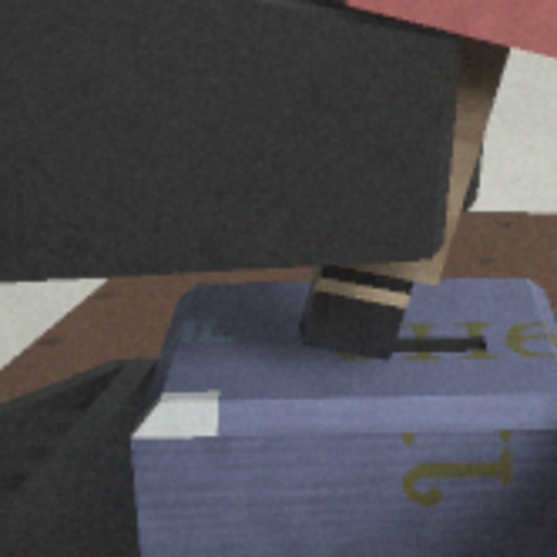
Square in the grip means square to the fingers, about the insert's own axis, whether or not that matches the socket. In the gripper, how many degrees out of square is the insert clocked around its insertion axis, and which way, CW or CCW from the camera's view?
24° CCW
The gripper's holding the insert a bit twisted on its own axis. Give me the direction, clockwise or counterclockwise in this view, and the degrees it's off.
Counterclockwise, 24°
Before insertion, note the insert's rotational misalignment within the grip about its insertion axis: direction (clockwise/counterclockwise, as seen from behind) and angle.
Counterclockwise, 24°
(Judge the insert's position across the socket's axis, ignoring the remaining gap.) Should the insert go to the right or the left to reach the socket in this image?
The right
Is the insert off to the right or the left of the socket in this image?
The left
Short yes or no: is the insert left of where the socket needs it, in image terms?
Yes
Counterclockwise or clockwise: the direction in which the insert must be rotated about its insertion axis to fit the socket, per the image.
clockwise
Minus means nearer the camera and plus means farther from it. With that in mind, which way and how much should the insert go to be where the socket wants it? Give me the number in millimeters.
+4 mm
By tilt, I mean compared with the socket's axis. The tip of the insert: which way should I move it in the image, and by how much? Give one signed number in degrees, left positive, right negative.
-16°
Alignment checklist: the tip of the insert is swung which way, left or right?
left
